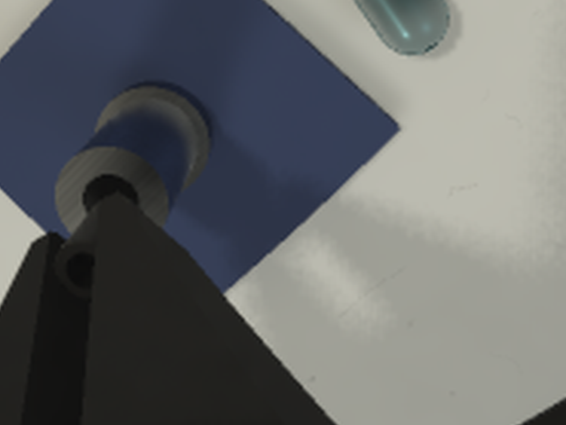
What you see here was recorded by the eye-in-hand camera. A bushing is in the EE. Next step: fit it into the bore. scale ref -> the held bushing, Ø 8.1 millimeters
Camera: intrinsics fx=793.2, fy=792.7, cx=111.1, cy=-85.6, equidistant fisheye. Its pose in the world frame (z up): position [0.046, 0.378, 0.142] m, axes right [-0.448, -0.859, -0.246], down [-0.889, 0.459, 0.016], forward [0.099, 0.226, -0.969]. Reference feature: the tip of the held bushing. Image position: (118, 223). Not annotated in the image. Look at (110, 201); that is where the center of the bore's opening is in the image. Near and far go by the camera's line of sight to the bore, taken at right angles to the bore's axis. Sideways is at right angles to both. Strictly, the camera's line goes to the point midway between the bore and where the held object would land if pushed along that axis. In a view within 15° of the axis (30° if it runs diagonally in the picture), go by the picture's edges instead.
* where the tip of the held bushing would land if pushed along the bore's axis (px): (128, 206)
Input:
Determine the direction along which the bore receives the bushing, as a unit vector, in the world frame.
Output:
[0.00, 0.00, -1.00]
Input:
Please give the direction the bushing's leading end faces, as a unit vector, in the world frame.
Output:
[0.00, -0.02, -1.00]
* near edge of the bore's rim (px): (125, 179)
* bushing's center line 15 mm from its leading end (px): (85, 271)
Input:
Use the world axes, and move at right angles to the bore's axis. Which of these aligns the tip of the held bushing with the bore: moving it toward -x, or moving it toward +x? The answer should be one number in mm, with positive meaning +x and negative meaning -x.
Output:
1.7
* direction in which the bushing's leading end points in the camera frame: [0.26, -0.03, 0.96]
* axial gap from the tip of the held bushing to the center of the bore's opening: 6.2 mm
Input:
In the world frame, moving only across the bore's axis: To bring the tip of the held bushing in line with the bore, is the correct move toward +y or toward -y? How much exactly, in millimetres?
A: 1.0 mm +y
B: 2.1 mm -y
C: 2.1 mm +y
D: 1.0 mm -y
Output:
C
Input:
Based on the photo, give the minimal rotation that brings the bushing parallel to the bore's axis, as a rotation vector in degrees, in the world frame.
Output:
[1, 0, 0]
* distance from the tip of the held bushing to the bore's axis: 2.7 mm
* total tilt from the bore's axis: 1°
